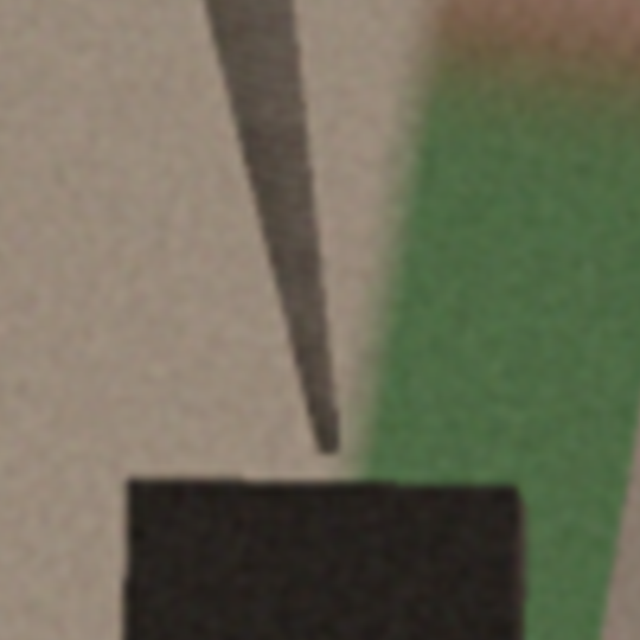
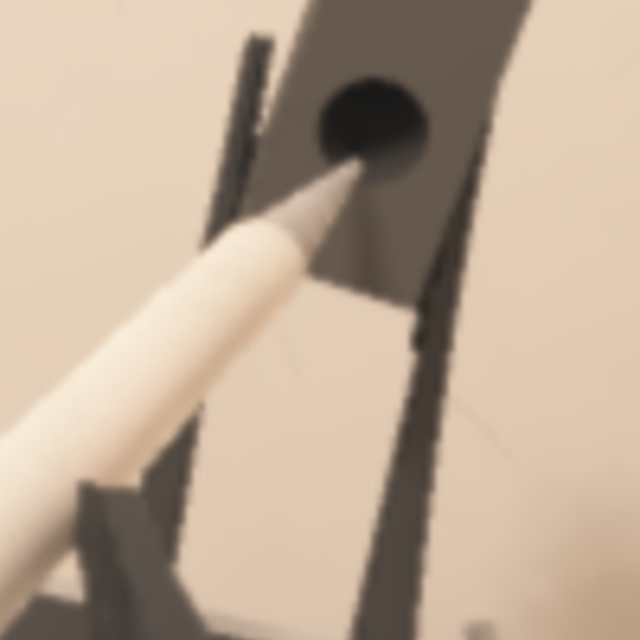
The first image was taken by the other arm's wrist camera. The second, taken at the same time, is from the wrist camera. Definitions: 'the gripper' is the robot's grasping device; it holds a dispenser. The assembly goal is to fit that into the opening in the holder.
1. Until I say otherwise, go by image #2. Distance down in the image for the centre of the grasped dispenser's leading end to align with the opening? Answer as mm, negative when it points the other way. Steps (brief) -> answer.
Leading end at (355, 166), opening at (372, 131)
Gap along the axis ≈ 2.2 mm
Pushed straight in, it lands at (355, 161)
Its miss has a component of 31.0 px down in the image
Scale that way ≈ 9.04 px/mm
Offset = 31.0 / 9.04 = 3.4 mm
Final answer: -3.4
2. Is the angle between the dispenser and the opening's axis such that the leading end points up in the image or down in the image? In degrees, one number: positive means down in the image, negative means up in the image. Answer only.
1
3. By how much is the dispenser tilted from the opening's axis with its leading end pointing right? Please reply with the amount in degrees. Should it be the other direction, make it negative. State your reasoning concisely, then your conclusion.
Leading end at (355, 166)
50 mm back along its center line: (227, 297)
If it were straight, that would be at (349, 323)
The difference has a component of 122.8 px left
At about 12.1 px/mm, that's 122.8 / 12.1 = 10.1 mm
Its back end leans asin(10.1 / 50) = 12° that way, so its leading end points right
Final answer: 12
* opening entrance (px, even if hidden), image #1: (345, 493)
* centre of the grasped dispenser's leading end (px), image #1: (330, 453)
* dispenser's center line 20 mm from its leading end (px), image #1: (270, 118)
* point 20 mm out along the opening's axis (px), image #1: (355, 163)
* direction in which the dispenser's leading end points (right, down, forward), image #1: [0.18, 0.98, 0.04]
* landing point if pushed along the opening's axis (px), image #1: (328, 490)
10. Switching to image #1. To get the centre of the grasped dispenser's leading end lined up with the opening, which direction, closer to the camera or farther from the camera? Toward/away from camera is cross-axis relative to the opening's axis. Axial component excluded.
farther
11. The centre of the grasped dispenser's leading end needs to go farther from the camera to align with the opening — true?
yes
